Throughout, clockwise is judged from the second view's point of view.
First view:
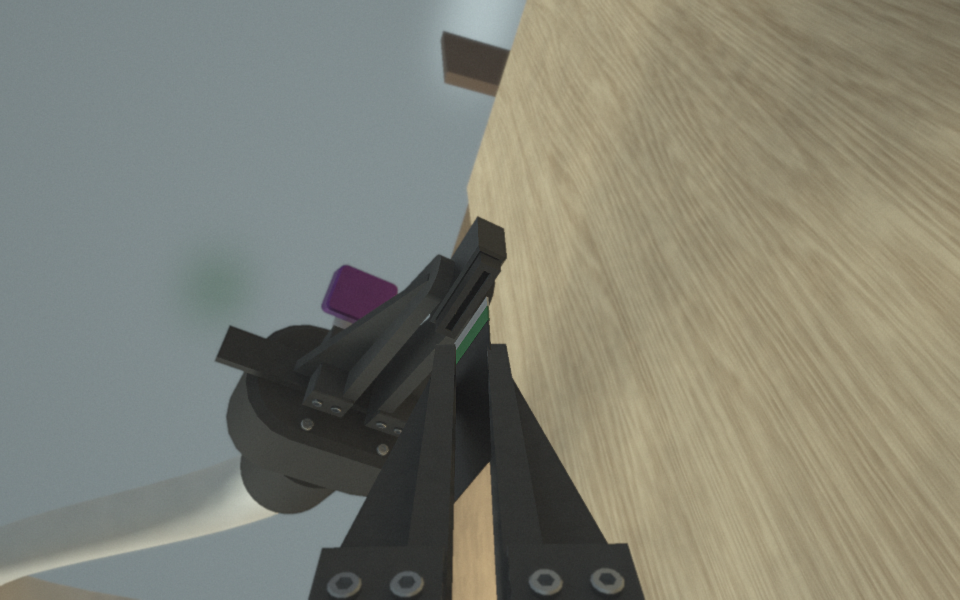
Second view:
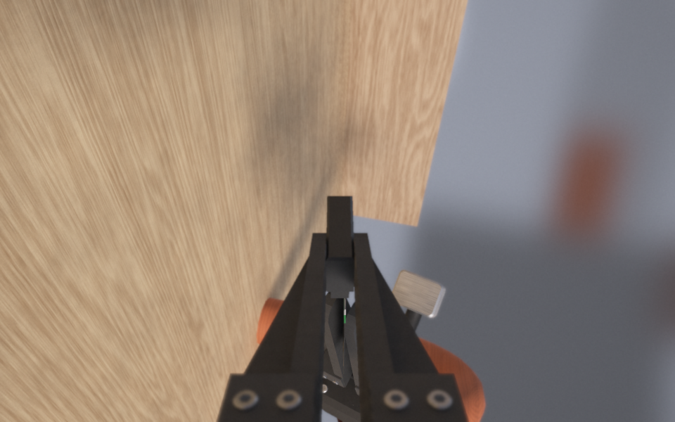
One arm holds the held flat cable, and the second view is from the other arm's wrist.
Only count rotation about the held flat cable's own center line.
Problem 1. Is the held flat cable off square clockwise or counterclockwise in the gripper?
counterclockwise
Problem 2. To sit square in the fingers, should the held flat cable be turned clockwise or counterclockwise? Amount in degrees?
clockwise, 29°
